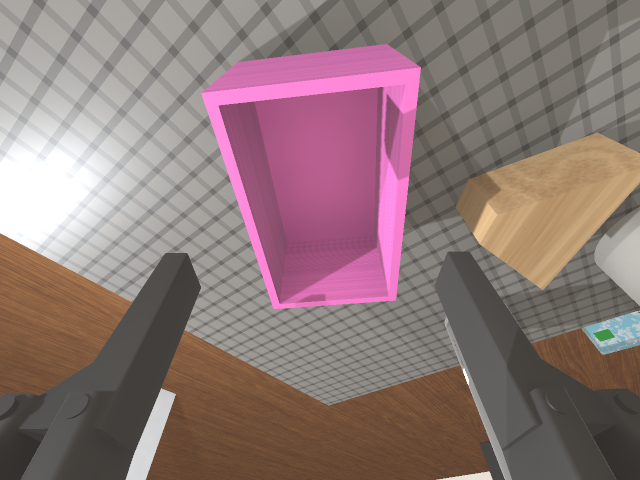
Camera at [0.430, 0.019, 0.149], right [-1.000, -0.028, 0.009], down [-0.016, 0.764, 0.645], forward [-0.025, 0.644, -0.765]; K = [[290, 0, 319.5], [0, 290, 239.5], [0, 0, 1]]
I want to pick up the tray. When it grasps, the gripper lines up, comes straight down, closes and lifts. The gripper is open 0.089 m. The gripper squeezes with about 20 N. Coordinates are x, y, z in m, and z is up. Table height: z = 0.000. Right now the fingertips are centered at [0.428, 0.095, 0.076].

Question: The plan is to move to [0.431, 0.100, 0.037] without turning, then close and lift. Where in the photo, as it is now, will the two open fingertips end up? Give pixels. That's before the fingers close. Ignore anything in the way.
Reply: [217, 219] and [404, 218]

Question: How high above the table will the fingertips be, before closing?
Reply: 0.037 m

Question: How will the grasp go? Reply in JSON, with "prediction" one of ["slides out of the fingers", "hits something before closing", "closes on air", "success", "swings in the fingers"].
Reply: {"prediction": "success"}

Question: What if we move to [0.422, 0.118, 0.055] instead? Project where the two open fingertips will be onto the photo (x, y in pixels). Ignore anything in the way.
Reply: [235, 272] and [423, 271]

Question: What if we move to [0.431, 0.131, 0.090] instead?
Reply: [200, 358] and [419, 356]
